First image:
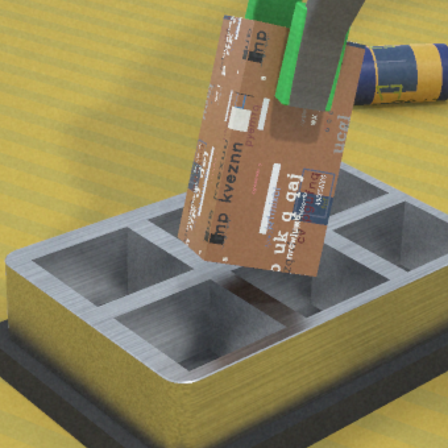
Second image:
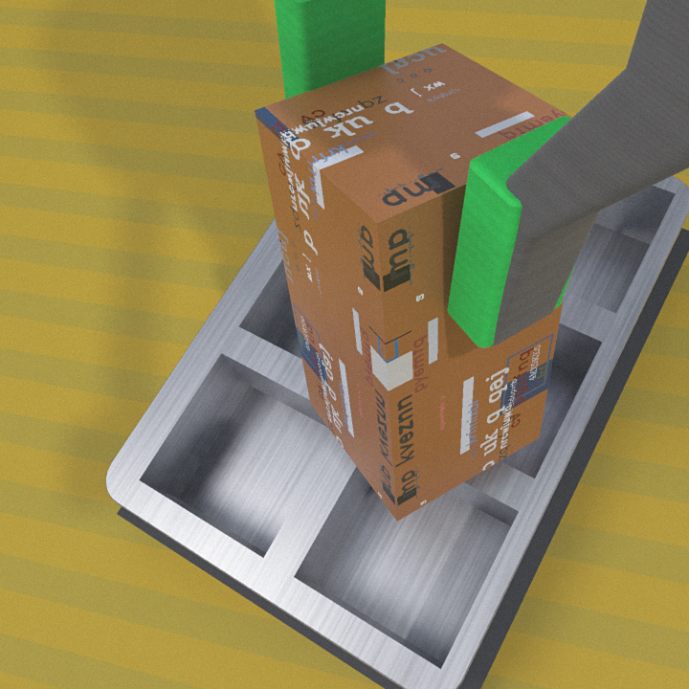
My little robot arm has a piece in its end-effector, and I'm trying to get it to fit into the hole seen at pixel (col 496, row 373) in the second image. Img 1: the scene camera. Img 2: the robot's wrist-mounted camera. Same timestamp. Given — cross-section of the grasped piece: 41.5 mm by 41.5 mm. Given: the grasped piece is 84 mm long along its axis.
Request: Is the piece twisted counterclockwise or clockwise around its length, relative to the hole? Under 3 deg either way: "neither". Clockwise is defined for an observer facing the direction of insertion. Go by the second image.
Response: clockwise
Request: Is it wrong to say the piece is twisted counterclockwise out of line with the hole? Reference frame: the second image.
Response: Yes
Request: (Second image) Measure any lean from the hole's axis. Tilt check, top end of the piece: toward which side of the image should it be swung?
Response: Left
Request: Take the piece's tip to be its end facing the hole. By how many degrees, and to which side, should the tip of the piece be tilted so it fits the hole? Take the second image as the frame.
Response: 2.3° to the right
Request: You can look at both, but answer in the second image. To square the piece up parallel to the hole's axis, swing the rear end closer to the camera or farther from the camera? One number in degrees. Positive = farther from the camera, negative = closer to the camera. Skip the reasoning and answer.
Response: -22.2
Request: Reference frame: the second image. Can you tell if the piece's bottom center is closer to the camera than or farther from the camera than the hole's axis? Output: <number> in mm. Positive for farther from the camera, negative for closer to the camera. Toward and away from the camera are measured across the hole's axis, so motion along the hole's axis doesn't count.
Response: -16.3
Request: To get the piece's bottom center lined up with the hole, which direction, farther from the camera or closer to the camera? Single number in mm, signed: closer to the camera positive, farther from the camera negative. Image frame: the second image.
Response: -16.3
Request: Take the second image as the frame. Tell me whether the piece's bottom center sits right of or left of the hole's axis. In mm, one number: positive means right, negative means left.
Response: -20.0
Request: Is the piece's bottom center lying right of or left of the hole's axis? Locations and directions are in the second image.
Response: left
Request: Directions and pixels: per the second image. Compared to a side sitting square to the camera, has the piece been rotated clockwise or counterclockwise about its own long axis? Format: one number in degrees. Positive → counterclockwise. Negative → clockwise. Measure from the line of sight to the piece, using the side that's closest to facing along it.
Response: 33.7
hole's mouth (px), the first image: (310, 275)
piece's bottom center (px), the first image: (245, 256)
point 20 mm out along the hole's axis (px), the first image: (313, 228)
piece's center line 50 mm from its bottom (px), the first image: (273, 122)
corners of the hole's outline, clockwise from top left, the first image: (230, 271), (314, 237), (390, 279), (306, 318)
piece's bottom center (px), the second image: (420, 420)
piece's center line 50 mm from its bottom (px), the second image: (417, 271)
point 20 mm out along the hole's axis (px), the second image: (499, 347)
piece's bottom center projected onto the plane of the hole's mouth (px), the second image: (423, 432)
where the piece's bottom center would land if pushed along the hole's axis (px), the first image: (244, 285)
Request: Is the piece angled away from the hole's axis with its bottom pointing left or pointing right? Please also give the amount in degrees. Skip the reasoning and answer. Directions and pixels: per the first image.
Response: left, 9.5 deg
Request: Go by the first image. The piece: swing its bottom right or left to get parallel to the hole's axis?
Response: right
